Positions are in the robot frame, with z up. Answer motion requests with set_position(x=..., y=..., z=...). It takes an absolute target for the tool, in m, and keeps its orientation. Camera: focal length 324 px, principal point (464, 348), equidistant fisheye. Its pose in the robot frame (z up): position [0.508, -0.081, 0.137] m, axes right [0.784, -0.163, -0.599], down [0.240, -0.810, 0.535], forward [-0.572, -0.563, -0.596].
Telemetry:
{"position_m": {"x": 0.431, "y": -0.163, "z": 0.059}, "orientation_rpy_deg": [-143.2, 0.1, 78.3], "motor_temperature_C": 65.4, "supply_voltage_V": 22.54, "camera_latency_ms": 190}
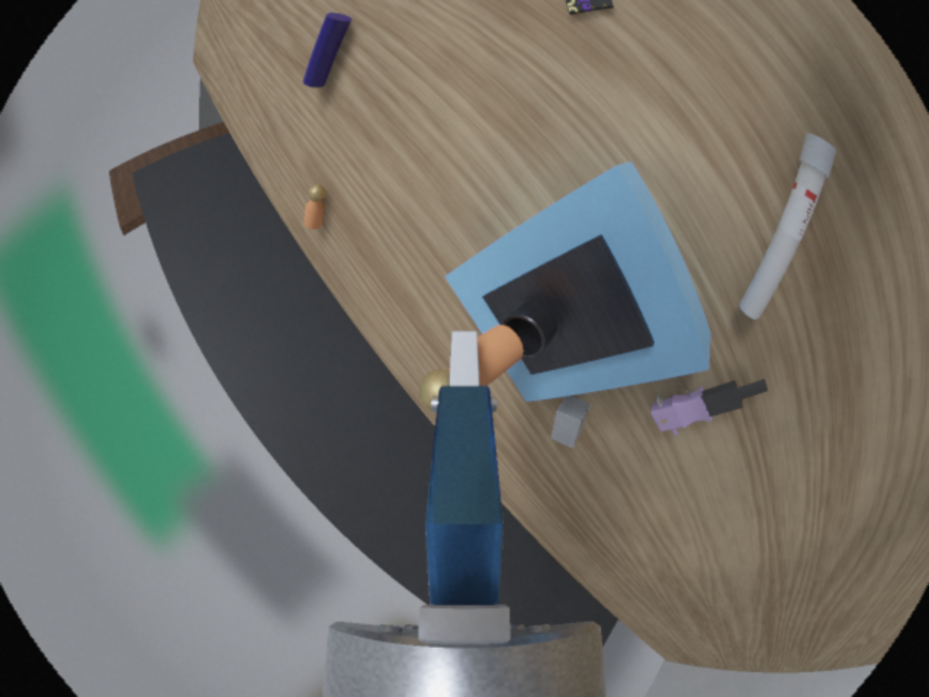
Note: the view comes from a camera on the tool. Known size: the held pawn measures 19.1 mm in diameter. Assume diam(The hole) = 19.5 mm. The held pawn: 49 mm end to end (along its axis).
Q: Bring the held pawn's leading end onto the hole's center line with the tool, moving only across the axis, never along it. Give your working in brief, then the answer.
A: Now at {"x": 0.431, "y": -0.163, "z": 0.059}
Move by {"x": 0.006, "y": 0.002, "z": 0.000}
x: 0.431 + 0.006 = 0.437
y: -0.163 + 0.002 = -0.161
z: 0.059 + 0.000 = 0.059
Answer: set_position(x=0.437, y=-0.161, z=0.059)
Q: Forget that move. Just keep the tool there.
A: set_position(x=0.431, y=-0.163, z=0.059)
